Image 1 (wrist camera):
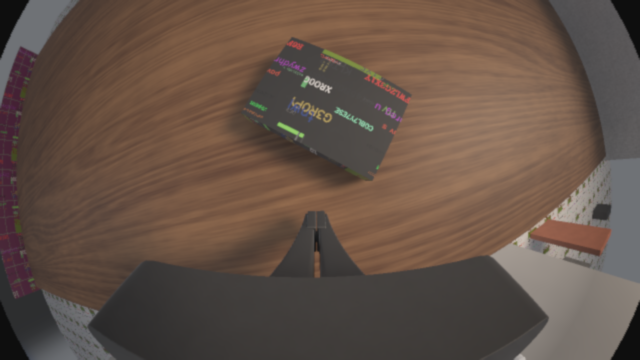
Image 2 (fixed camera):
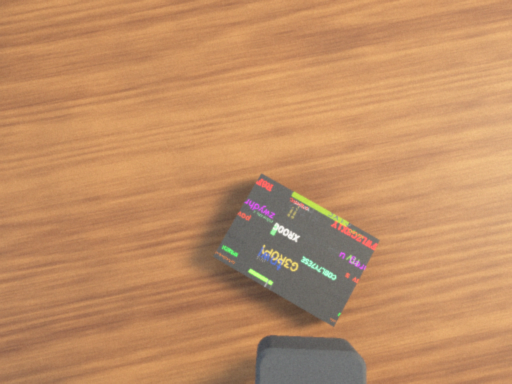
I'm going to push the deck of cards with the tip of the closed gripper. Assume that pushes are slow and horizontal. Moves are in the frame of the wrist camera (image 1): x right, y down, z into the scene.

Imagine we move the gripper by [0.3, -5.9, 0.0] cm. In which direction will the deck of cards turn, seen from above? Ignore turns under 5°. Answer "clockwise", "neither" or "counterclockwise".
neither
